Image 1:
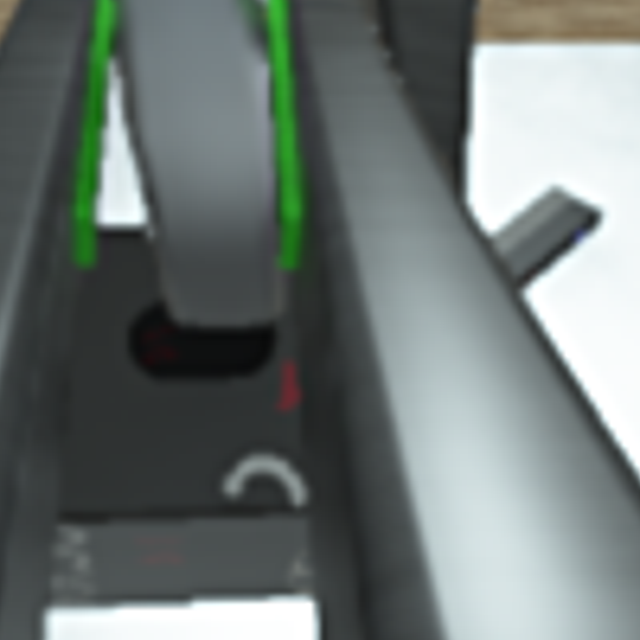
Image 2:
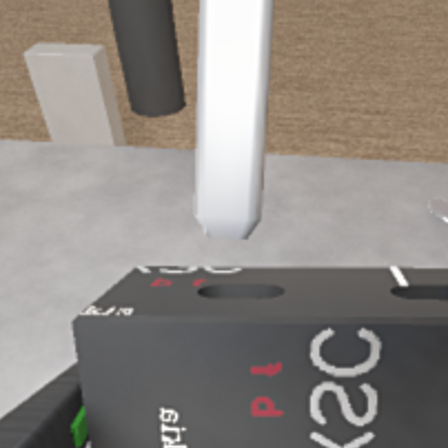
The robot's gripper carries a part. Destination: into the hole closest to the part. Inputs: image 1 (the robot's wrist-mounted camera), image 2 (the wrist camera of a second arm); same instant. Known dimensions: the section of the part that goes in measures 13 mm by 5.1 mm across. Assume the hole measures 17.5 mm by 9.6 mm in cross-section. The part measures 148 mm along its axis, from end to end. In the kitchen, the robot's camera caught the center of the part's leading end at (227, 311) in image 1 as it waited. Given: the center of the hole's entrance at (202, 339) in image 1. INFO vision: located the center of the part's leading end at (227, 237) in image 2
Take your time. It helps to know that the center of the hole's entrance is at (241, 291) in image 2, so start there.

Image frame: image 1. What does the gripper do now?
Tilt the part's tail end 4° to the right and 4° further from the camera, pivoting on its leading end. Roll it 3° anticlockwise, as seen from its tail end. Shift the part 2.6 mm to the left. Then push it straight in.
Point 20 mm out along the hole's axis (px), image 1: (205, 269)
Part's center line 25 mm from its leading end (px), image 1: (215, 229)
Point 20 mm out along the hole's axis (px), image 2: (237, 188)
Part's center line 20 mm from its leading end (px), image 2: (231, 128)
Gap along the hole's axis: 10.6 mm
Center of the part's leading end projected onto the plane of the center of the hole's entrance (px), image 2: (229, 289)
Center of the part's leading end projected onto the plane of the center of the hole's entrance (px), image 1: (224, 346)
